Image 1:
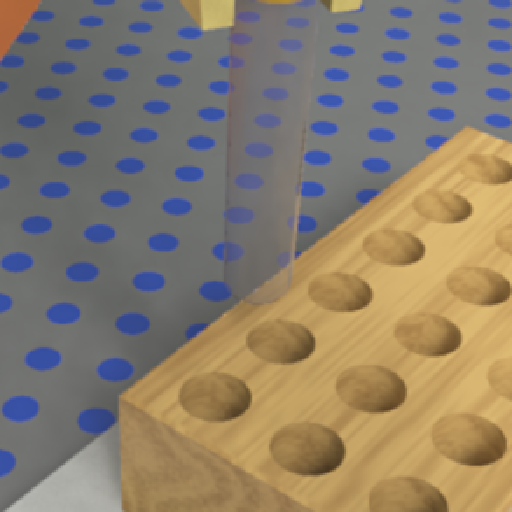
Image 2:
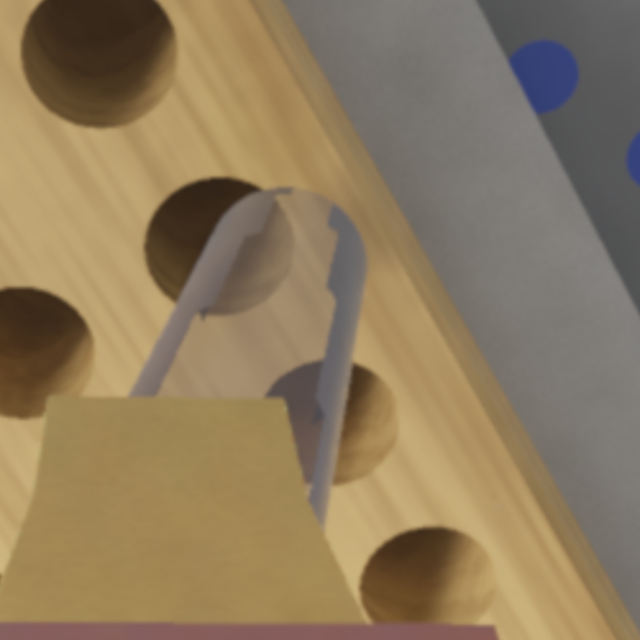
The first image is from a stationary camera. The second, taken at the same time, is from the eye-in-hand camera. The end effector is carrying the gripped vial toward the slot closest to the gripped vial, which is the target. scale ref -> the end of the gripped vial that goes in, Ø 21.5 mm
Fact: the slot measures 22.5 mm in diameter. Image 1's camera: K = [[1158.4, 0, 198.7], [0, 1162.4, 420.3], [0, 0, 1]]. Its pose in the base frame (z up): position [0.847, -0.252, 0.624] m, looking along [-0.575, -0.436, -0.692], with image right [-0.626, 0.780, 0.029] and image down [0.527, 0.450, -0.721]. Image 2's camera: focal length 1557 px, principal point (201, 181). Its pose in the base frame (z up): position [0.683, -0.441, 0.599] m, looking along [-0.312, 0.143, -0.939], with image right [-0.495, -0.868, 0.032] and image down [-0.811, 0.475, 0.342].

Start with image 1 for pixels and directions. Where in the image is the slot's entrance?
(281, 341)
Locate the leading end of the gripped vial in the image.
(257, 279)
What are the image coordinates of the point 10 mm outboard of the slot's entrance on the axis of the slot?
(283, 317)
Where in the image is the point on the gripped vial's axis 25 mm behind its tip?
(261, 223)
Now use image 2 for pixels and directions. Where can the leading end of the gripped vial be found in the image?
(287, 262)
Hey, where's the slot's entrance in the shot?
(219, 247)
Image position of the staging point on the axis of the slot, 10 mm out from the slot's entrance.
(222, 274)
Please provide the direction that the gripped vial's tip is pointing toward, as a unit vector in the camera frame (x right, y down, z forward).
[0.15, -0.24, 0.96]
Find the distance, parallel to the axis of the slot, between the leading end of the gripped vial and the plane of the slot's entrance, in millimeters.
20.1 mm
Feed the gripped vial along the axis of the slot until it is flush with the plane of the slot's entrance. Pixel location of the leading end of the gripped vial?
(276, 208)
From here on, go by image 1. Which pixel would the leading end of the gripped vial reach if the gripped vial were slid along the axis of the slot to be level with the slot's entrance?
(253, 329)
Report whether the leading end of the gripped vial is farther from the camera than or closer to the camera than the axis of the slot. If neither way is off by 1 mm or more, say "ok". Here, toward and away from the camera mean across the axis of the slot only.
Farther
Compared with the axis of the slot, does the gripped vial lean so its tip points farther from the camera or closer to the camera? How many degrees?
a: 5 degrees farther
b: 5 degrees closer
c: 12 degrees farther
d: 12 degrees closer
c
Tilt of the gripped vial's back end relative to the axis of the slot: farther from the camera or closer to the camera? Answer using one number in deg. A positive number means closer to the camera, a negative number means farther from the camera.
12
